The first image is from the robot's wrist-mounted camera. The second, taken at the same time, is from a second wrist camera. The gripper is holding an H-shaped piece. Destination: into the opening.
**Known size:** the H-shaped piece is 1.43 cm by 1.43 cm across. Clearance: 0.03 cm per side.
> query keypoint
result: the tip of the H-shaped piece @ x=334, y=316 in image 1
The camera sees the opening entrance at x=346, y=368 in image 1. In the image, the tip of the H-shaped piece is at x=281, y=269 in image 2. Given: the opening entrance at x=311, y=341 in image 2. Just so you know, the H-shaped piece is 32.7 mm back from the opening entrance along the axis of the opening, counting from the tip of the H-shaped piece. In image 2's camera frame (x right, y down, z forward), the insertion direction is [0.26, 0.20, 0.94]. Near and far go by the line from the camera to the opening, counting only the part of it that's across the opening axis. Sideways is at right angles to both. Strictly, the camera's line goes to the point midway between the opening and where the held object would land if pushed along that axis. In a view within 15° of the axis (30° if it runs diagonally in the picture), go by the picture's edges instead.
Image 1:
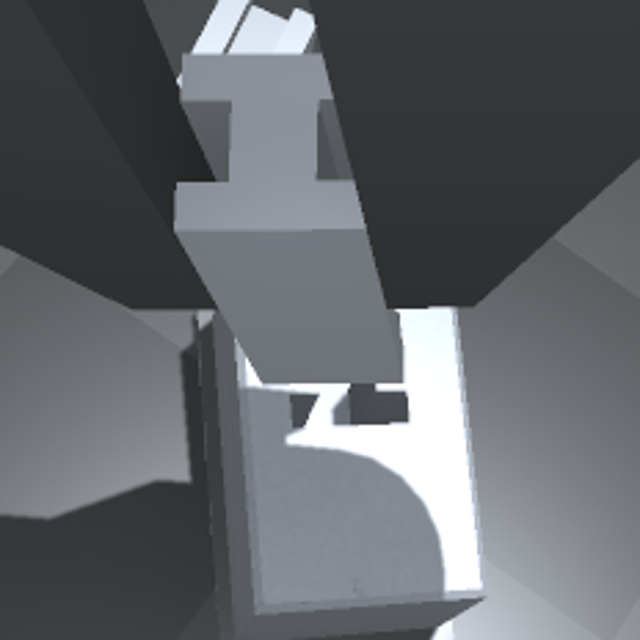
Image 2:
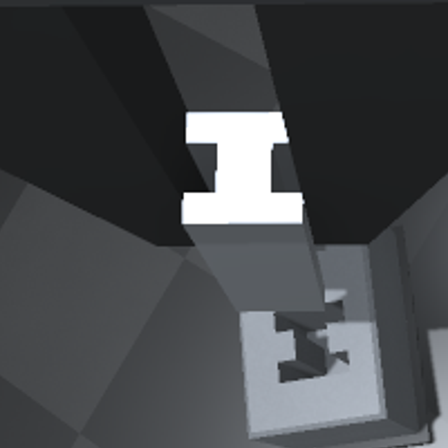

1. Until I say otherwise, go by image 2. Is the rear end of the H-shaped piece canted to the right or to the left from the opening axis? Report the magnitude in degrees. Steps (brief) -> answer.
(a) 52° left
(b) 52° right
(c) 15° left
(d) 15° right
Tip at x=281, y=269
30 mm back along its center line: x=256, y=200
If it were straight, that would be at x=200, y=207
The difference has a component of 53.4 px to the right
At about 7.02 px/mm, that's 53.4 / 7.02 = 7.6 mm
Its rear end leans asin(7.6 / 30) = 15° that way, so its tip points to the left
Answer: d
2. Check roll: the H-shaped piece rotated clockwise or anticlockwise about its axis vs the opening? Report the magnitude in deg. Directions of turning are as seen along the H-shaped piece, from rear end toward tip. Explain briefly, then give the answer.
Across its tip, its midline runs from x=238, y=269 to x=325, y=269
Matched to the opening, that would run from x=238, y=274 to x=325, y=264
So it's rolled about 6° clockwise
Answer: clockwise, 6°
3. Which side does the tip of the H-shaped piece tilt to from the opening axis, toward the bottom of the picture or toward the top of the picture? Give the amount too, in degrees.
down, 1°
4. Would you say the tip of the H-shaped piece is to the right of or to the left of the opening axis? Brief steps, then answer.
Tip at x=281, y=269, opening at x=311, y=341
Gap along the axis ≈ 32.7 mm
Pushed straight in, it lands at x=341, y=314
Its miss has a component of 30.0 px to the right
Scale that way ≈ 4.79 px/mm
Offset = 30.0 / 4.79 = 6.3 mm
Answer: right
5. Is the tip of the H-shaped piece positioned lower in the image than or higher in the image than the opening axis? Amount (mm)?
higher, 5.1 mm
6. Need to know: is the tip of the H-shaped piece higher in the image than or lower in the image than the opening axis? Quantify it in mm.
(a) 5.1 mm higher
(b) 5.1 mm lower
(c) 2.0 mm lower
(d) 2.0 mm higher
a
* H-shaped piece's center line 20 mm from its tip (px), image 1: x=309, y=243
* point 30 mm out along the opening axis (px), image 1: x=390, y=284
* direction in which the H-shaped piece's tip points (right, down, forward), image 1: [0.00, 0.23, 0.97]
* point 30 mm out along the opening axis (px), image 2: x=251, y=306
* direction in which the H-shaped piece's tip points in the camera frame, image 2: [0.00, 0.23, 0.97]
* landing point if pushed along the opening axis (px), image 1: x=295, y=404
